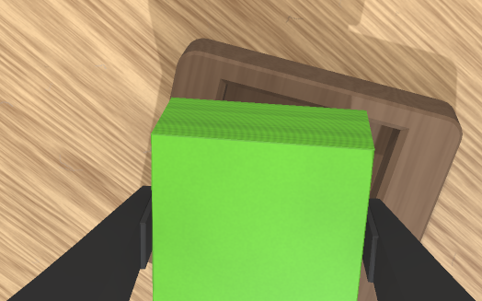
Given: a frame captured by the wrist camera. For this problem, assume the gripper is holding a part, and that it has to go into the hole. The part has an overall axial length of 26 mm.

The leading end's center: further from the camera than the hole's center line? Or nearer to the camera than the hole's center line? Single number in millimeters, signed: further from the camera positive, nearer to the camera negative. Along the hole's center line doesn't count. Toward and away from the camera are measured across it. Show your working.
Leading end at (263, 190), hole at (290, 186)
Gap along the axis ≈ 18.2 mm
Pushed straight in, it lands at (269, 161)
Its miss has a component of 21.6 px nearer to the camera
Scale that way ≈ 2.99 px/mm
Offset = 21.6 / 2.99 = 7.2 mm
=> -7.2
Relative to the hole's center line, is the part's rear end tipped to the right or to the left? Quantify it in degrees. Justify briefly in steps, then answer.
Leading end at (263, 190)
20 mm back along its center line: (258, 227)
If it were straight, that would be at (255, 230)
The difference has a component of 2.0 px to the right
At about 4.08 px/mm, that's 2.0 / 4.08 = 0.5 mm
Its rear end leans asin(0.5 / 20) = 1° that way, so its leading end points to the left
=> 1 degree right
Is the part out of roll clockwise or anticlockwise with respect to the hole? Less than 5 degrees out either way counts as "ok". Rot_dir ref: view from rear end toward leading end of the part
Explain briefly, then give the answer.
Across its leading end, its midline runs from (171, 184) to (356, 197)
Matched to the hole, that would run from (173, 167) to (353, 213)
So it's rolled about 11° anticlockwise
=> anticlockwise
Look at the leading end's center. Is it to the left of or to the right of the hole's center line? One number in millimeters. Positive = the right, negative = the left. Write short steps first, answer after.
Leading end at (263, 190), hole at (290, 186)
Gap along the axis ≈ 18.2 mm
Pushed straight in, it lands at (269, 161)
Its miss has a component of 24.5 px to the left
Scale that way ≈ 3.37 px/mm
Offset = 24.5 / 3.37 = 7.3 mm
=> -7.3
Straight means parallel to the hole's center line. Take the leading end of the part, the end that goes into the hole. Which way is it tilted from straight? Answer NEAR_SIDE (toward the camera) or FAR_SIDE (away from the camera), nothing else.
FAR_SIDE
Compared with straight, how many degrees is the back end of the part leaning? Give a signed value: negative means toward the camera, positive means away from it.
-2°
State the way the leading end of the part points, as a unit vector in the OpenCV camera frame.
[0.08, -0.36, 0.93]
